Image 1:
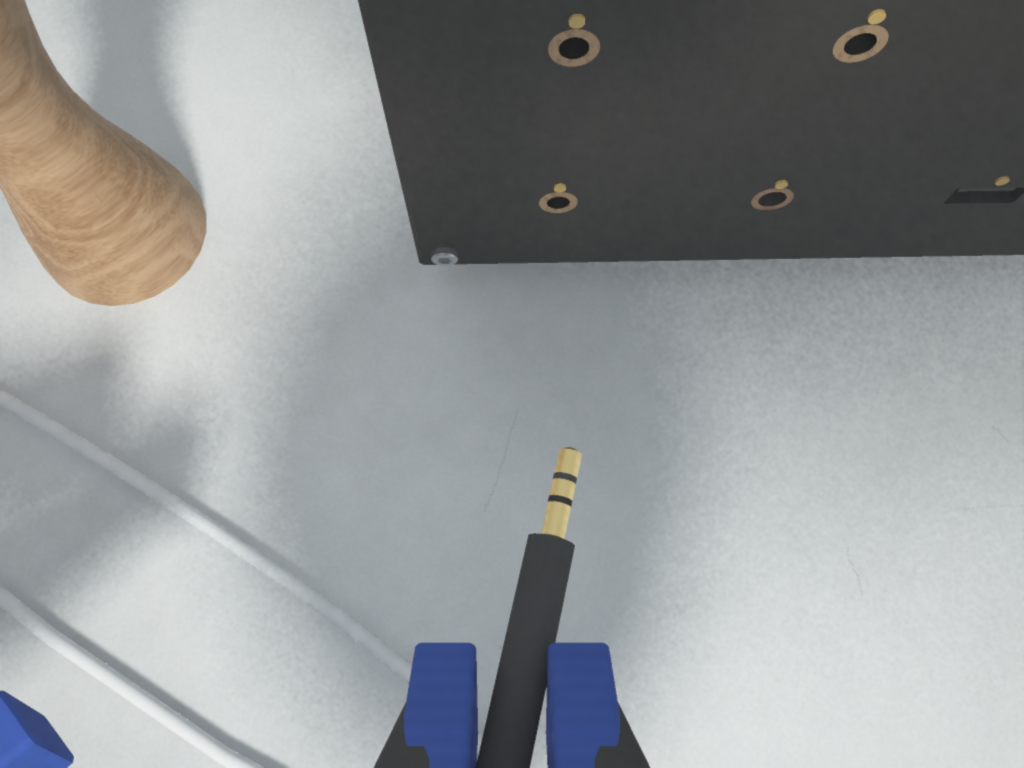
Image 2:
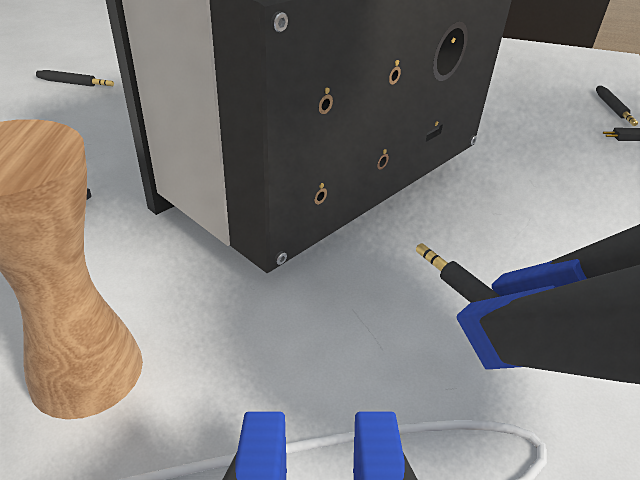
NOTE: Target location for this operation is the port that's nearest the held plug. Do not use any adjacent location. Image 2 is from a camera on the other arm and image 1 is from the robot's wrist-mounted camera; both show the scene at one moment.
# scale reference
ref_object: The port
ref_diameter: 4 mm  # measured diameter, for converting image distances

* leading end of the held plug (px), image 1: [571, 450]
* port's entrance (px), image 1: [558, 202]
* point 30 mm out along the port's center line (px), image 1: [565, 367]
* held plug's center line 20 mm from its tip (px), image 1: [542, 582]
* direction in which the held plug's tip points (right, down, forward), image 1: [0.23, -0.89, 0.38]
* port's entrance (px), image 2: [320, 196]
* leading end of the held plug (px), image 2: [418, 247]
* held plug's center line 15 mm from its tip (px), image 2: [450, 272]
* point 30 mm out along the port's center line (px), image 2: [383, 233]
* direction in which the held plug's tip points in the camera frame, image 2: [-0.52, -0.50, 0.69]
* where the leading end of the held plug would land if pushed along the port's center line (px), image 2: [321, 189]
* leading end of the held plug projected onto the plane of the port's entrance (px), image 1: [559, 193]

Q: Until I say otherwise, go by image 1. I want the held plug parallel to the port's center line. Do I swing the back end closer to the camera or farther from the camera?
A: farther

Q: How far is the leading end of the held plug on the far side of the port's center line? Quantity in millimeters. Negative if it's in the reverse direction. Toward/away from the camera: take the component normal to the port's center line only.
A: -3

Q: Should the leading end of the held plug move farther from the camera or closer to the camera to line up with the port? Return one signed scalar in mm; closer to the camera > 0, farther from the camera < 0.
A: -3

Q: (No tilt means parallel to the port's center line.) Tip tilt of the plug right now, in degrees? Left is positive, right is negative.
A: -14°

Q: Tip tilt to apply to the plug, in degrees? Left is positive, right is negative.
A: +14°

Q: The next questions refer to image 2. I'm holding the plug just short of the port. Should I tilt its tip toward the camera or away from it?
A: Toward the camera.
